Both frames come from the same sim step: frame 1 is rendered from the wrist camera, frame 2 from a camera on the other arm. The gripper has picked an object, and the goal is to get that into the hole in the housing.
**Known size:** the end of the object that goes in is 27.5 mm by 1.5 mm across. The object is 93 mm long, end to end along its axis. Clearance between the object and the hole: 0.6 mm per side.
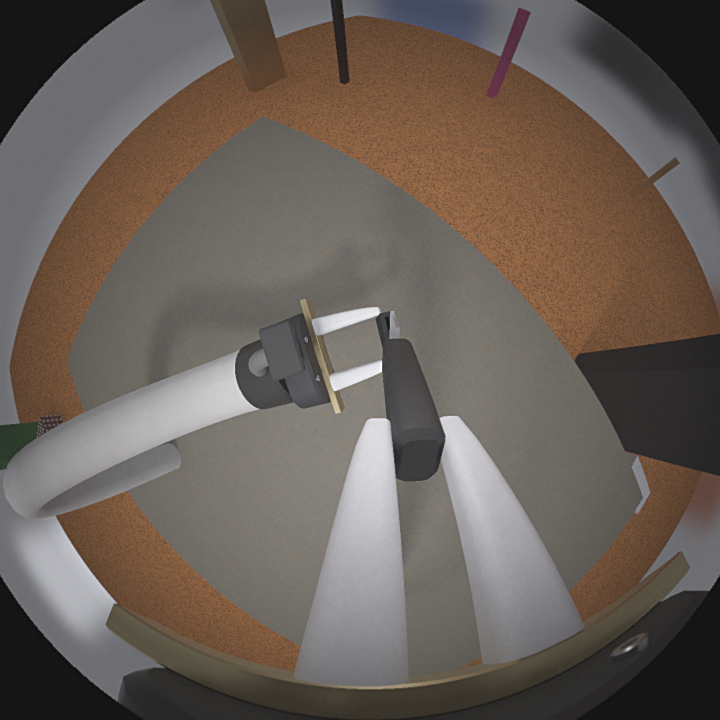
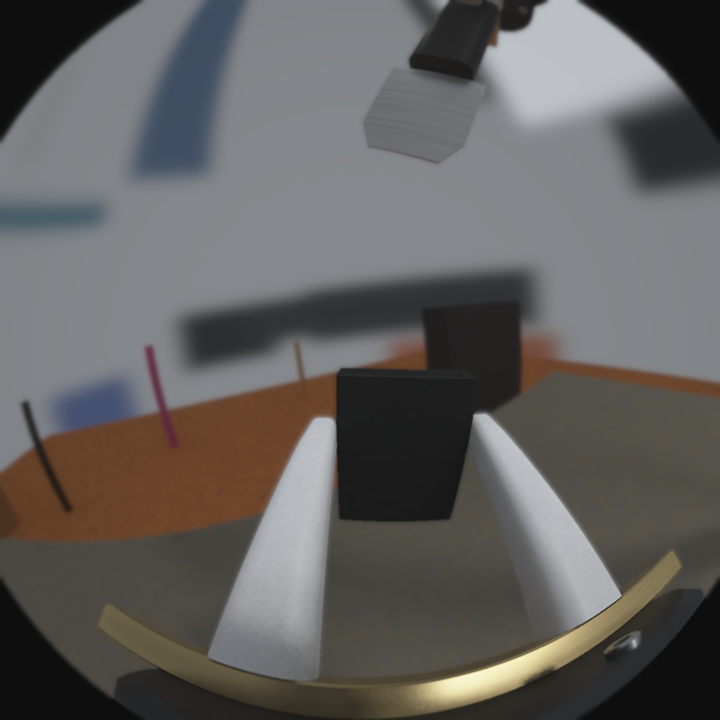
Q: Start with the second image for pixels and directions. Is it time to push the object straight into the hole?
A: Not yet. Swing the object's rear end 21.2° to the left and 5.0° away from the viewer, pivoting on its leading end. Roll it 12.8° anticlockwise, as seen from its rear end. Move the object 1.7 mm to the right and 7.6 mm away from the viewer. Then slide it straight in.
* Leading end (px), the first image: (390, 330)
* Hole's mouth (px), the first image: (391, 334)
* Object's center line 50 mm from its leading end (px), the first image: (400, 375)
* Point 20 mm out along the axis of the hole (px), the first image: (394, 334)
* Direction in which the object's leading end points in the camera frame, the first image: [0.03, -0.44, 0.90]
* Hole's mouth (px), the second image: (407, 373)
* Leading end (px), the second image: (401, 153)
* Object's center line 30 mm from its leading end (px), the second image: (435, 82)
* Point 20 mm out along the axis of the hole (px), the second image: (410, 295)
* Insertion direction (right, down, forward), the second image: [-0.02, 0.98, 0.18]
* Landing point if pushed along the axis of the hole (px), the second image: (400, 380)
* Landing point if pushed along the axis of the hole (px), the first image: (381, 333)
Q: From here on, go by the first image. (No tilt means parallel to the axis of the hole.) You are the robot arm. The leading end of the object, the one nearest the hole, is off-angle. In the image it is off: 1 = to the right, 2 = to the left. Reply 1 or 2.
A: 1
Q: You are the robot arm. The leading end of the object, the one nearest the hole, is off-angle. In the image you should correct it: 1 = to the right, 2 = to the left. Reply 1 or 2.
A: 2
